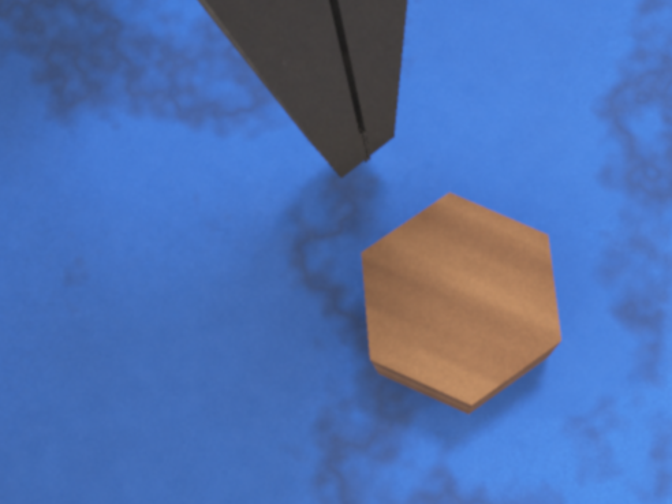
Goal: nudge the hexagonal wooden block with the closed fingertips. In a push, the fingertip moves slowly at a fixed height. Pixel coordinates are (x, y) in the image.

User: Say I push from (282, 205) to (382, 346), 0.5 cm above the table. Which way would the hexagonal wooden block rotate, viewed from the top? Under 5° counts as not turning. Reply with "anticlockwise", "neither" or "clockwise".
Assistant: anticlockwise
